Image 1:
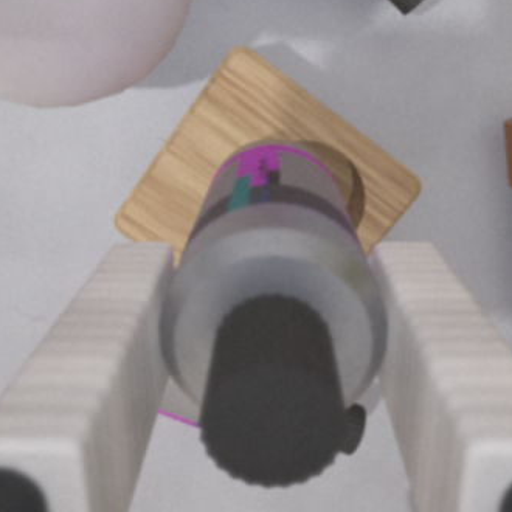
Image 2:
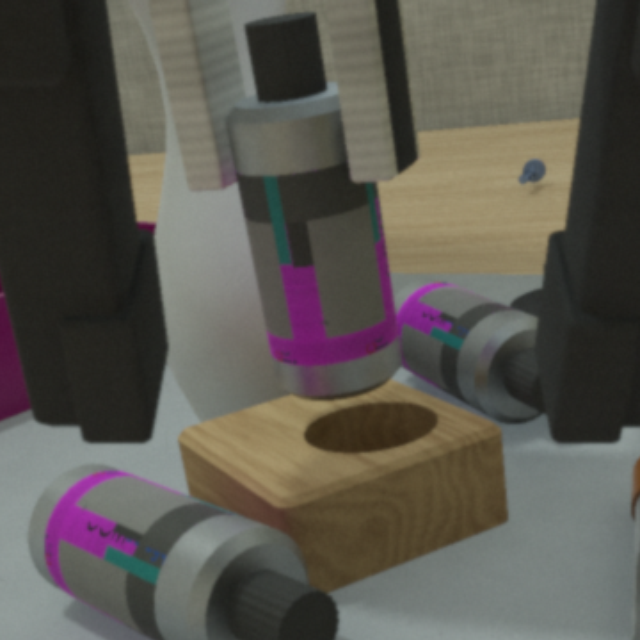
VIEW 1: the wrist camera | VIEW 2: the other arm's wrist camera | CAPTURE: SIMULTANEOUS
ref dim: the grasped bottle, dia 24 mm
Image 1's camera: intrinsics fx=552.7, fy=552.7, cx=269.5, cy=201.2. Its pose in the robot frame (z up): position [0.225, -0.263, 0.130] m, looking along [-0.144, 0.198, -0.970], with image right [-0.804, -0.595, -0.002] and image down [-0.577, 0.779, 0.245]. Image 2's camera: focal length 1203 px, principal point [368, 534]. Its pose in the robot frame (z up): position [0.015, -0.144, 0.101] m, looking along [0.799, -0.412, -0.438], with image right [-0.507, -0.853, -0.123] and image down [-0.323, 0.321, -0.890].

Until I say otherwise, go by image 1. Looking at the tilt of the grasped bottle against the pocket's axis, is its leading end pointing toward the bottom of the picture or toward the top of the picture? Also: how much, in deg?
3° up
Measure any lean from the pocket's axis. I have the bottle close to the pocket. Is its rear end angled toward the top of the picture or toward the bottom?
Bottom
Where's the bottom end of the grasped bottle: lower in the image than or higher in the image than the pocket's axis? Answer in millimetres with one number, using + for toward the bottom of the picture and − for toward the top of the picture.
-3
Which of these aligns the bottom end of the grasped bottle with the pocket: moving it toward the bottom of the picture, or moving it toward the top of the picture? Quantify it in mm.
3 mm down
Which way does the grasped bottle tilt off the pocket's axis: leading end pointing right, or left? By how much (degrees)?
0°
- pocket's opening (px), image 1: [303, 202]
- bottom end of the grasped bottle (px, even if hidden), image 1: [273, 198]
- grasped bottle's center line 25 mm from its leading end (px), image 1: [273, 248]
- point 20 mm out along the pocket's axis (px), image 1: [309, 230]
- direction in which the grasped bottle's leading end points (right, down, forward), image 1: [0.01, -0.29, 0.96]
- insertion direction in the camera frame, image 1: [0.00, -0.24, 0.97]
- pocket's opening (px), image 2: [370, 426]
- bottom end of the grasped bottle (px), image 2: [340, 379]
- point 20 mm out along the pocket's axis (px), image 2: [357, 323]
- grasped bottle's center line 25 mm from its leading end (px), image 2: [318, 250]
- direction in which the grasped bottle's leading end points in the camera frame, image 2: [0.15, 0.87, 0.48]
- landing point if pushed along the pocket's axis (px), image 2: [346, 419]
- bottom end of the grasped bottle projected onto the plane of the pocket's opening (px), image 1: [273, 189]
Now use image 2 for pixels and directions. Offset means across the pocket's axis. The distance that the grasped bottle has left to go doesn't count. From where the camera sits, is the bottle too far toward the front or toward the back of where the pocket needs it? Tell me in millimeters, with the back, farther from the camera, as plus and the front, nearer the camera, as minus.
+5 mm
